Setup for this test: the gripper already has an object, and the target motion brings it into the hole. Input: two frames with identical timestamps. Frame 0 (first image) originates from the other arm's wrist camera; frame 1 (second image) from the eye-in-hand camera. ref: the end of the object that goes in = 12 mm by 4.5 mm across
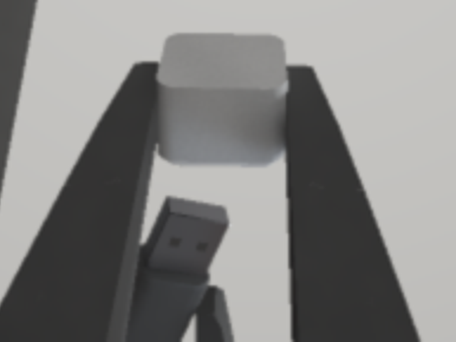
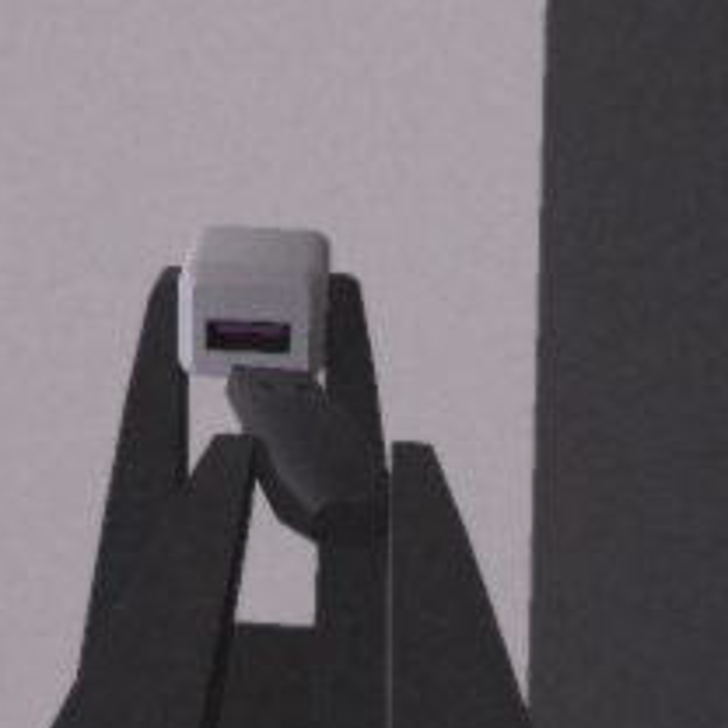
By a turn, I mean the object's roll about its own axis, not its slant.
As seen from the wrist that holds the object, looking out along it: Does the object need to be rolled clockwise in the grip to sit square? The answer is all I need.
No

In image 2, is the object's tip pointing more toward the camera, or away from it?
Away
